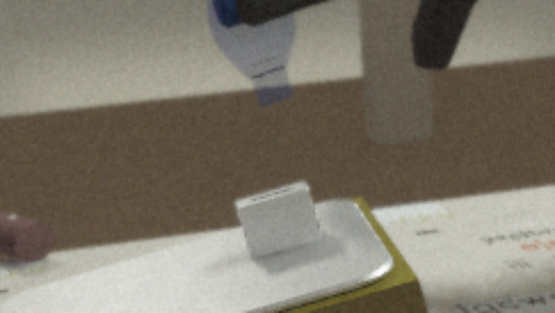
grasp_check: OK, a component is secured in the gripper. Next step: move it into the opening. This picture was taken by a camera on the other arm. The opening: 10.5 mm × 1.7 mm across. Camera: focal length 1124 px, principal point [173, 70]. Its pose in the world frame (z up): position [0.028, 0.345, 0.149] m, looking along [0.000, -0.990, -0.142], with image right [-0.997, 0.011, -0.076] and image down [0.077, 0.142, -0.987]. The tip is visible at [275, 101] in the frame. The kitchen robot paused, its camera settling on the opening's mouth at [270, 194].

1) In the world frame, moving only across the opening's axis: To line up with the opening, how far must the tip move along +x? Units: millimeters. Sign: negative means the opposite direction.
+8.9

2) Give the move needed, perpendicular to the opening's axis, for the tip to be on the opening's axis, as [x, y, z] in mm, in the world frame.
[8.9, 50.9, -2.0]

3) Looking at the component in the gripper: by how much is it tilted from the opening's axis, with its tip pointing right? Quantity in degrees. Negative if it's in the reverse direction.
-1

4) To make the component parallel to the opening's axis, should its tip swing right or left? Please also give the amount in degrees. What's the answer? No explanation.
right, 1°

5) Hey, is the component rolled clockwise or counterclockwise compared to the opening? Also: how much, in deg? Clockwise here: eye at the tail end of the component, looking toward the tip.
Unclear from this view: somewhere between 6° counterclockwise and 35° counterclockwise. I'd look again from closer, or from another side.

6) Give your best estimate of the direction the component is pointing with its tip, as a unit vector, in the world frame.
[-0.20, -0.01, -0.98]

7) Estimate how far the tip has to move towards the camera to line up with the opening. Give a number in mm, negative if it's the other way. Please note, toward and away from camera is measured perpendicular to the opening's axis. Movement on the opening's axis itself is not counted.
+51.2

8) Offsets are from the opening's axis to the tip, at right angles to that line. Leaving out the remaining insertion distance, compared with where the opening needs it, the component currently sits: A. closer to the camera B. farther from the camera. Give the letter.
B
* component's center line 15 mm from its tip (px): [260, 44]
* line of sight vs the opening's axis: 75°
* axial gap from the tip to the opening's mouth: 9.1 mm
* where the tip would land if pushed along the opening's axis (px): [285, 134]
